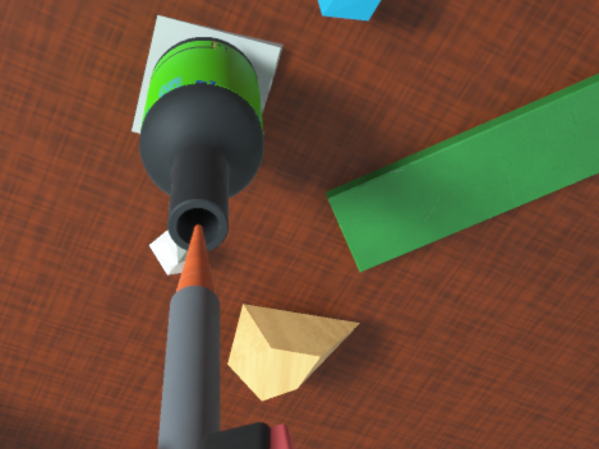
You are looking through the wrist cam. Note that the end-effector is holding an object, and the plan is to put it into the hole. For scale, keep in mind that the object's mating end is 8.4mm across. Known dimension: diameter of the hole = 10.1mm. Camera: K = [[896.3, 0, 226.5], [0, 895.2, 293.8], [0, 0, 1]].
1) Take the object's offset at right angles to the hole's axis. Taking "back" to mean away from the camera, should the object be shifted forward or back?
back

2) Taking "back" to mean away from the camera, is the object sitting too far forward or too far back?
too far forward
